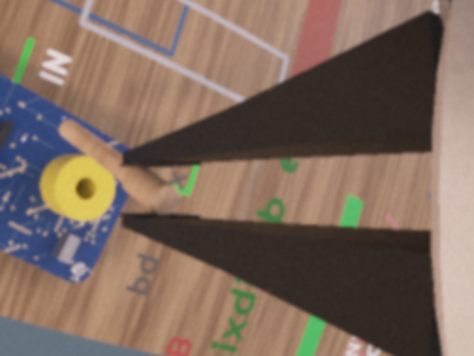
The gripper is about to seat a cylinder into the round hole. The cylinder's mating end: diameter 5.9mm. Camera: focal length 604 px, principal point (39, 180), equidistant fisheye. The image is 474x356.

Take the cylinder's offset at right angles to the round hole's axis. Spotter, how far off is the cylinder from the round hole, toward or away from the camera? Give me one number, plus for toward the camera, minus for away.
+9.1 mm
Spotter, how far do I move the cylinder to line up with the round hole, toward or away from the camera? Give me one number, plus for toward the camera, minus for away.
-9.1 mm
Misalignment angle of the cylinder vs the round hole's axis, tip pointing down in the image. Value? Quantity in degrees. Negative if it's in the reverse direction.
-18
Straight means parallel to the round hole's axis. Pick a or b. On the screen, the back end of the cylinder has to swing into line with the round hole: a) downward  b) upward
b
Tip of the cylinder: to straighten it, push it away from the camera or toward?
Away
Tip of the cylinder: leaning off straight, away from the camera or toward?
Toward
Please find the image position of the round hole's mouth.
(85, 188)
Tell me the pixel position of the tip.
(68, 128)
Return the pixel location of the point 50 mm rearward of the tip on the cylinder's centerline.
(158, 195)
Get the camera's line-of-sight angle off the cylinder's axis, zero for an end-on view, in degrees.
33°
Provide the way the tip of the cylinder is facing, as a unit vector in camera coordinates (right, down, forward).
[-0.40, -0.39, 0.83]
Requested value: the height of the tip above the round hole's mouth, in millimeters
2.4 mm
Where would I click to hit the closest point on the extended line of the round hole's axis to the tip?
(88, 189)
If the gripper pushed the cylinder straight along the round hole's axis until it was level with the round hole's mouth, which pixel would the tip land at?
(65, 128)
